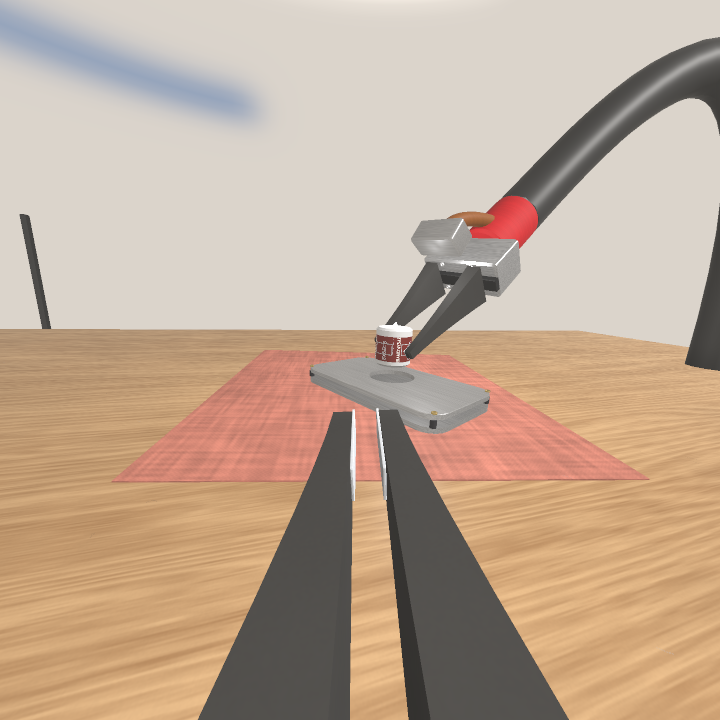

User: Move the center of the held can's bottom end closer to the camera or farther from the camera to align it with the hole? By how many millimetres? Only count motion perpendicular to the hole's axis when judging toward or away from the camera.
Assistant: Unclear from this view: somewhere between 8.0 mm closer and 7.0 mm farther. I'd look again from closer, or from another side.

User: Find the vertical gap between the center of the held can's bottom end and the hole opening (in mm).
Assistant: 11.2 mm

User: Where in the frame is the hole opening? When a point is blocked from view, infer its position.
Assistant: (391, 376)

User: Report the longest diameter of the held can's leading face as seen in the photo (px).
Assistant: 31 px

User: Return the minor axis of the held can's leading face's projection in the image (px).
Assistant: 7 px

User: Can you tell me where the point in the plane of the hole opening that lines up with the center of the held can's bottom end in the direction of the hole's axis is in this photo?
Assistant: (391, 374)

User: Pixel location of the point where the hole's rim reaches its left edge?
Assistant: (369, 374)

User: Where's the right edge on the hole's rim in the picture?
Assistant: (414, 377)

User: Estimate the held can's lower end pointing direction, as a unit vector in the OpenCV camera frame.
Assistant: [-0.04, 0.97, 0.23]

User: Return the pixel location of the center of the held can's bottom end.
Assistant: (392, 363)

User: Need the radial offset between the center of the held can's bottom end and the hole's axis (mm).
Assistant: 4.9 mm
